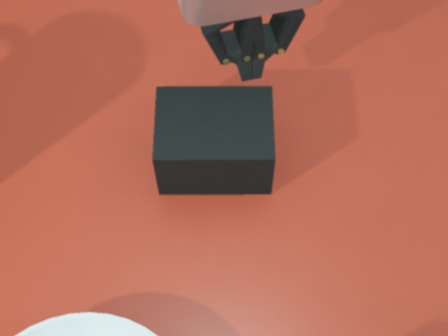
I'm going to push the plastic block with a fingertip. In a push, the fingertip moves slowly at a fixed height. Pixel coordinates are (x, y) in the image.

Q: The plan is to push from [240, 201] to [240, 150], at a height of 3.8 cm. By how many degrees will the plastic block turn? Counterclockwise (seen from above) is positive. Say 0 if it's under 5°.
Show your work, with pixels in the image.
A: In the image, it goes mostly up.
The center of mass is at [214, 141]. Projected to the push's height, it's at [214, 130].
The push's line passes right of the center of mass.
Pushing up, right of the center of mass, turns it counterclockwise.
Answer: 19
